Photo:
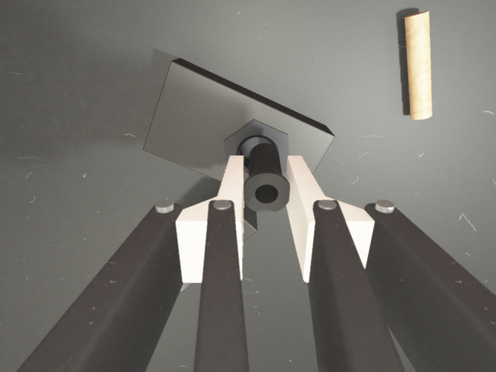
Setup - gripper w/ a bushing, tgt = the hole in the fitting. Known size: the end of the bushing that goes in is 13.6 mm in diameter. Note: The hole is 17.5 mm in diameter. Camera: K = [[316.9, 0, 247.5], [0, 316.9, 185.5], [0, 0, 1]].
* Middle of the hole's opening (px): (257, 155)
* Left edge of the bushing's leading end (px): (249, 158)
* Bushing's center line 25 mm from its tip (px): (266, 187)
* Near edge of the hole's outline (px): (255, 138)
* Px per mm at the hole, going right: 2.1
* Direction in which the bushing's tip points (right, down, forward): [0.01, -0.55, 0.84]
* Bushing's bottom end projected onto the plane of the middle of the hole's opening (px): (263, 150)

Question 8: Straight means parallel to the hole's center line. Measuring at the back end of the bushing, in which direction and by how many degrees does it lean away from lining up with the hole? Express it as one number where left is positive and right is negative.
+2°

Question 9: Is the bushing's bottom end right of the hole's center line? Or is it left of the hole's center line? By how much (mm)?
Right, 3.1 mm

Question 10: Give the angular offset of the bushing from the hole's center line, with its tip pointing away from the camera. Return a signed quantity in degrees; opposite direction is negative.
-8

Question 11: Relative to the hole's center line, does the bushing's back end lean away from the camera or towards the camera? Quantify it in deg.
Away, 8°

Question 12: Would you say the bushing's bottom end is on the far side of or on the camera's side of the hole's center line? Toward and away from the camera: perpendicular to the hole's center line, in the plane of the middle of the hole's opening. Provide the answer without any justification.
Camera's side

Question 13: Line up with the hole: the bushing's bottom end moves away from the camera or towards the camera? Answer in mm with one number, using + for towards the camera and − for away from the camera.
-2.5
